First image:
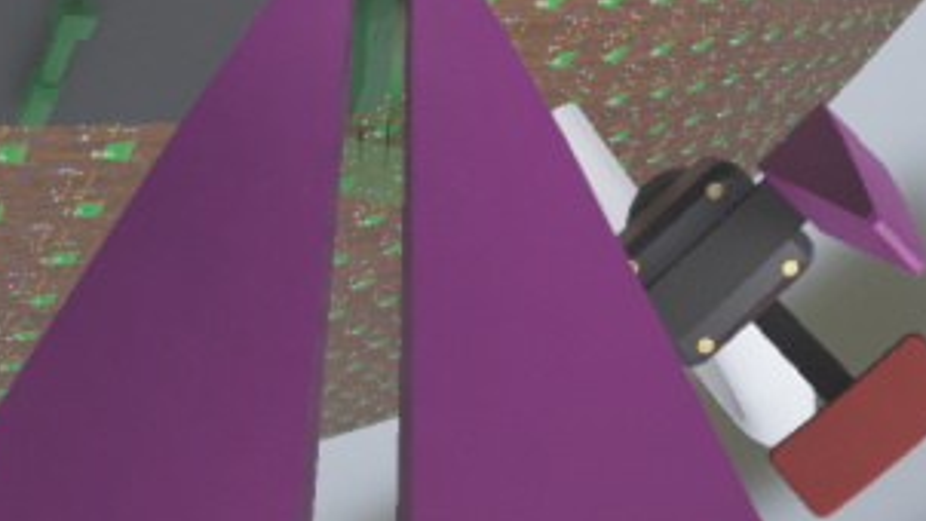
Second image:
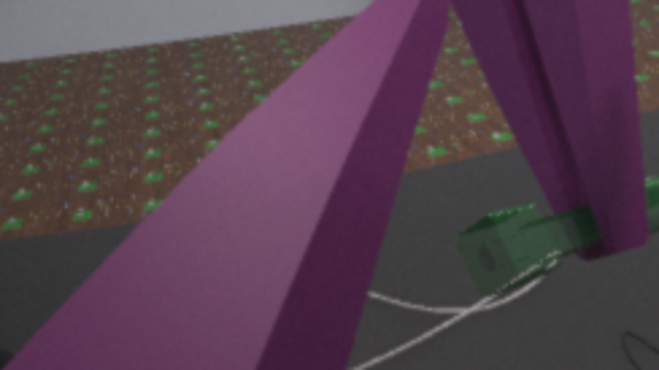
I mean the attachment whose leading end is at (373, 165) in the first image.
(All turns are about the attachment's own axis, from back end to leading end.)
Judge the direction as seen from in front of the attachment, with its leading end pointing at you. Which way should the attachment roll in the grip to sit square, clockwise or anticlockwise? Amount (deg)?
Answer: Clockwise, 11°
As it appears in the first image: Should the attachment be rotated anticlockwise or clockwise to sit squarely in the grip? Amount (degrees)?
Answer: Anticlockwise, 11°
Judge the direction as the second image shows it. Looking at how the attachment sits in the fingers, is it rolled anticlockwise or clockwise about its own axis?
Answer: Anticlockwise
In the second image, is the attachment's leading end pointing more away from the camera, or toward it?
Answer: Toward
